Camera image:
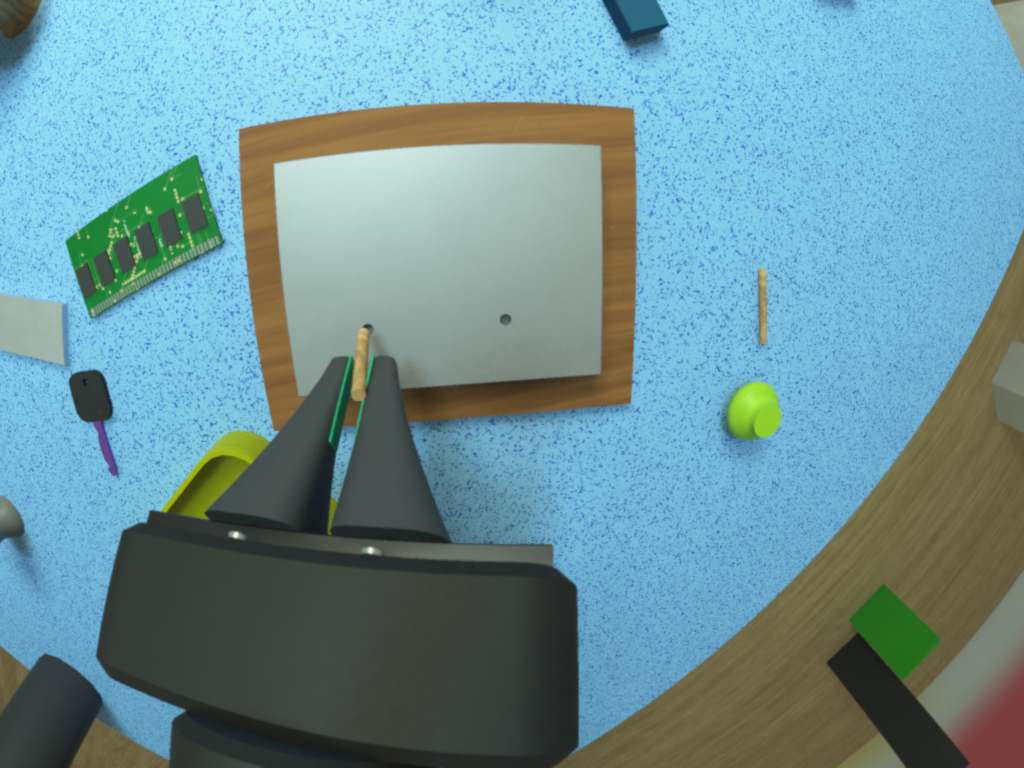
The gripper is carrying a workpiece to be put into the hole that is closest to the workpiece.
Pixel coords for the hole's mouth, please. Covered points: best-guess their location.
x=368, y=329
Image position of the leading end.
x=363, y=333
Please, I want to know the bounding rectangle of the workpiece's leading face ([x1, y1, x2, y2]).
[357, 328, 369, 338]
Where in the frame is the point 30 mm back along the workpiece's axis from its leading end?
x=359, y=381
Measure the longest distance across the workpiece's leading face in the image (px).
12 px
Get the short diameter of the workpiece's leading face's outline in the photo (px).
11 px
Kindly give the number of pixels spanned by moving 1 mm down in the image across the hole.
2.6
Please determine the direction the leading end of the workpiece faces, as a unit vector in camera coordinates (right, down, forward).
[-0.22, -0.55, 0.80]
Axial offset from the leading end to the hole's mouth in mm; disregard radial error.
Hard to tell from nearly end-on: about 0 to 17 mm. A side view would settle it.
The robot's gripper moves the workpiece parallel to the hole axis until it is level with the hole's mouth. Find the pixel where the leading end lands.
x=369, y=325
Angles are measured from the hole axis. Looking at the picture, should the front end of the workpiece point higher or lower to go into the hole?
lower
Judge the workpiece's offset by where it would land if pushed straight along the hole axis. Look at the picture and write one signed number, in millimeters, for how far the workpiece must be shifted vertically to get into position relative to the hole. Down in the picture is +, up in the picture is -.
+1.4 mm
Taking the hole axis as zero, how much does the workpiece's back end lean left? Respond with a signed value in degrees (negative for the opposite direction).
-4.8
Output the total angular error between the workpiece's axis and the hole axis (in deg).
16.0°
